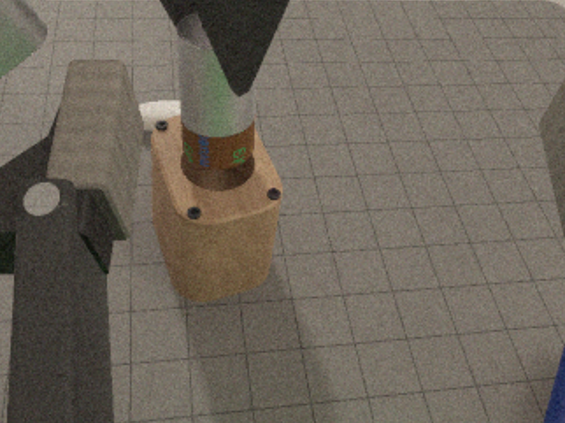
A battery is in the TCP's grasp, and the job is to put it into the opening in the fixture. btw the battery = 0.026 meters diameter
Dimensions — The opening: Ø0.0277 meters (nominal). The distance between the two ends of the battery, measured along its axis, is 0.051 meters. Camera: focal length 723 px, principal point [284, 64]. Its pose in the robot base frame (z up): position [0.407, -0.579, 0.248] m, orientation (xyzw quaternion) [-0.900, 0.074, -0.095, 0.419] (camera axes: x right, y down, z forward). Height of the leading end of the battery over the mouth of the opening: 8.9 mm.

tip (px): [218, 146]
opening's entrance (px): [217, 162]
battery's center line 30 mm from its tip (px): [217, 78]
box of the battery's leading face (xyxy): [182, 123, 254, 170]
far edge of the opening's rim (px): [219, 135]
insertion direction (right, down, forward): [-0.11, 0.77, 0.63]
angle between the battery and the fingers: 13.4 degrees
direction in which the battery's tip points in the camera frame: [-0.04, 0.83, 0.55]
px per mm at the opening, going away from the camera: 2.0
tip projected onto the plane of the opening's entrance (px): [217, 162]

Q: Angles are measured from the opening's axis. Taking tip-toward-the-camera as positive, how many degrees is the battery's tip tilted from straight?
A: 5.8 degrees

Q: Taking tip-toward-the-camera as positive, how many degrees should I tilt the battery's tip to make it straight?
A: -5.8 degrees

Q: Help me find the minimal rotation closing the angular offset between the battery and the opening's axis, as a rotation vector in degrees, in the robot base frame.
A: [6, 3, 0]

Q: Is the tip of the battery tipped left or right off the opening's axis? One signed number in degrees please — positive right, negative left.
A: +4.1

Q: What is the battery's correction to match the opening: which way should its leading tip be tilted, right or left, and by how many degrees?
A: Left, 4.1 degrees

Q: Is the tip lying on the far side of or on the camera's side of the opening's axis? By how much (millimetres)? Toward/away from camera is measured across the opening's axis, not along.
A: camera's side, 0.3 mm

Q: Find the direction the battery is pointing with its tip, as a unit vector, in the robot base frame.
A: [0.05, -0.11, -0.99]
